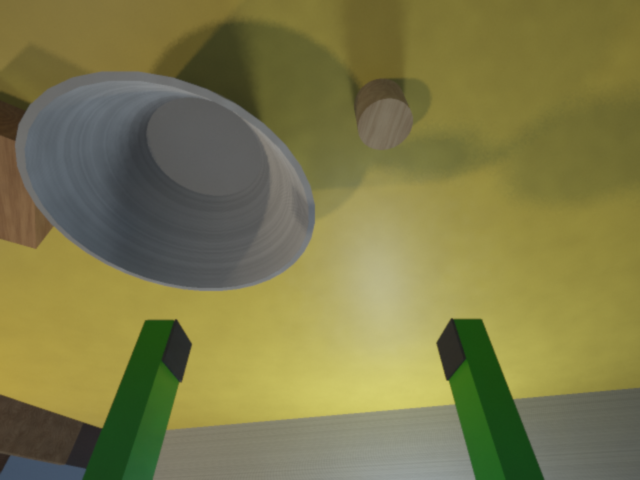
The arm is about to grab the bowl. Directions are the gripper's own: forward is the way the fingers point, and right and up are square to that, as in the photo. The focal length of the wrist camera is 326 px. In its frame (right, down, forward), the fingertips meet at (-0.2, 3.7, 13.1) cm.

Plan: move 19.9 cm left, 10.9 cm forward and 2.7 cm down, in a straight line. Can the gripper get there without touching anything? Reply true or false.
false
